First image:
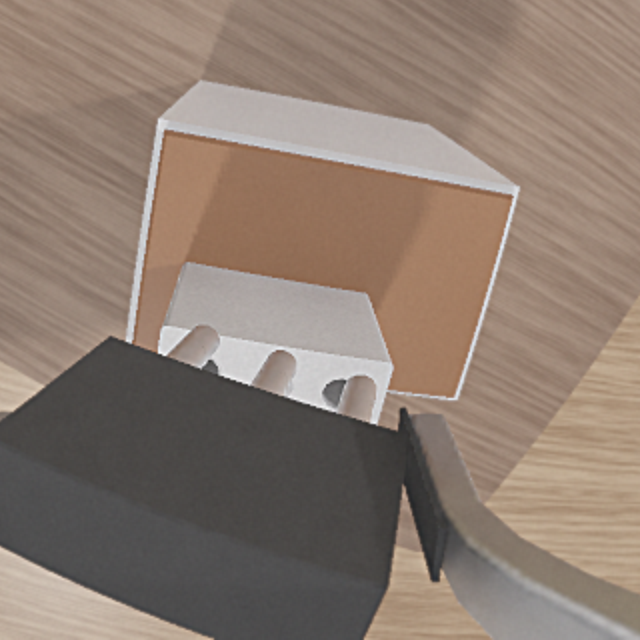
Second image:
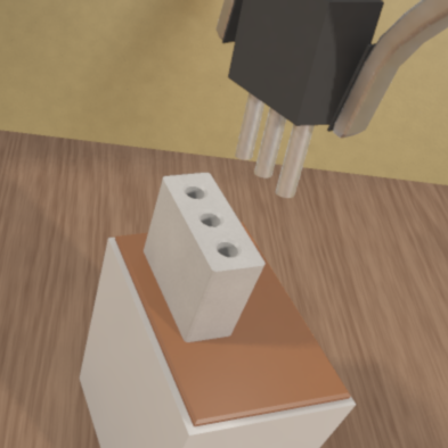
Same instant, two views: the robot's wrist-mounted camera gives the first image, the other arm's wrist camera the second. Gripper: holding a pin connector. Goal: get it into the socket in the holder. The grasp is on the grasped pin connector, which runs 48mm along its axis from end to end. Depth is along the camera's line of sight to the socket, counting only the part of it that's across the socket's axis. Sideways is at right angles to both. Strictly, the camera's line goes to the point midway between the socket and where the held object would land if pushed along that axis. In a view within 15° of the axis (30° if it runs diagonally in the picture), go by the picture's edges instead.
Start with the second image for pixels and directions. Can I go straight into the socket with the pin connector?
No. Swing the pin connector's back end 7 degrees right and 12 degrees to the near side, pivoting on its tip. Roll it 3 degrees counterclockwise, as seen from its back end. Move the pin connector 8.9 mm left and 7.7 mm to the near side. Then push it straight in.
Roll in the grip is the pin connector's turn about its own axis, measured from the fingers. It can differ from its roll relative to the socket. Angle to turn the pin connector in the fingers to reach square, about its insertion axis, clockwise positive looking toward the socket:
-15°
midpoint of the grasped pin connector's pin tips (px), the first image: [281, 364]
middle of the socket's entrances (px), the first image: [270, 385]
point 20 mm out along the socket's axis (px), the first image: [271, 452]
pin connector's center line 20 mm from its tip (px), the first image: [245, 428]
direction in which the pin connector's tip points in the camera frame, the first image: [0.22, -0.12, 0.97]
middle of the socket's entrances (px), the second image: [211, 218]
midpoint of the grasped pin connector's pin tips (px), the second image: [262, 174]
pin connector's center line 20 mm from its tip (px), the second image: [280, 103]
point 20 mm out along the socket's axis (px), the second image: [231, 162]
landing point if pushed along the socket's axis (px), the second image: [247, 212]
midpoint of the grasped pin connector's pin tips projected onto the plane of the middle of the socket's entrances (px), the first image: [280, 324]
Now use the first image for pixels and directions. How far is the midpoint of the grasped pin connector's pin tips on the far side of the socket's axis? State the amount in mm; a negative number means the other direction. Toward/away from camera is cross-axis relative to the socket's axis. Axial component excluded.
-11.6
